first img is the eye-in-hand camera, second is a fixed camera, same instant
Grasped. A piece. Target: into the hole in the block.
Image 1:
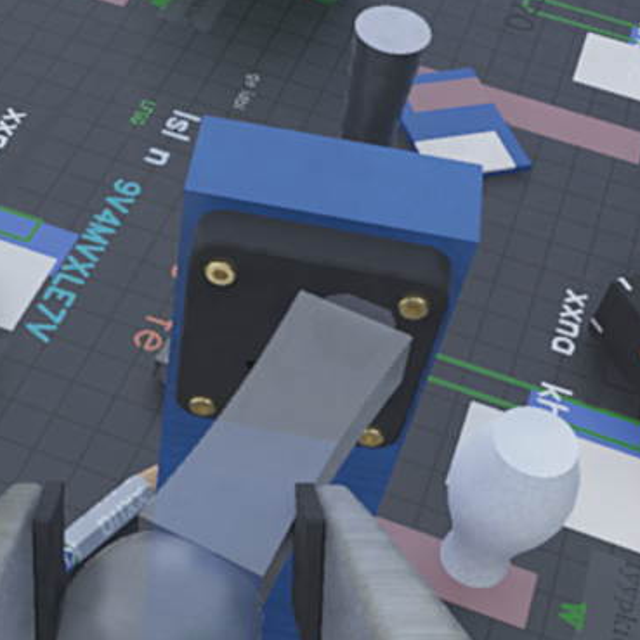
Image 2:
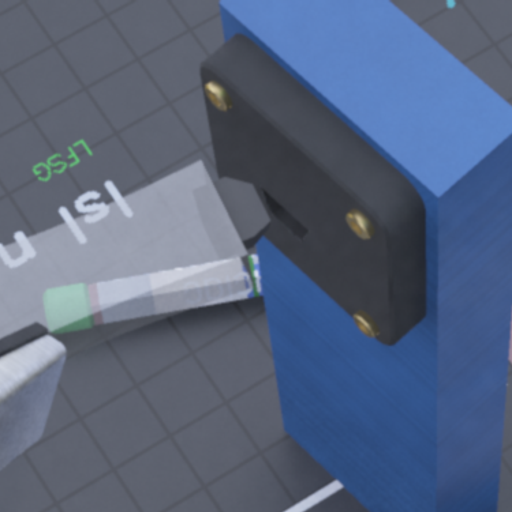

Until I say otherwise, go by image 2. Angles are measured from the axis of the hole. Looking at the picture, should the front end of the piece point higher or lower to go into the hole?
higher

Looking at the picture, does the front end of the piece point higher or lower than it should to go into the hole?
lower

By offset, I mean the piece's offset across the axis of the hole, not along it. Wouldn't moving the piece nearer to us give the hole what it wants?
No

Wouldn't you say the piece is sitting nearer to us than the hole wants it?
Yes

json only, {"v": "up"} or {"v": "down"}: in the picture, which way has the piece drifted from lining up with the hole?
{"v": "up"}

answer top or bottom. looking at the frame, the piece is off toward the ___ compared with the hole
top

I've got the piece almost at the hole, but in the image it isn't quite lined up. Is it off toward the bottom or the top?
top

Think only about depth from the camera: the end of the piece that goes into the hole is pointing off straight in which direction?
Toward the camera
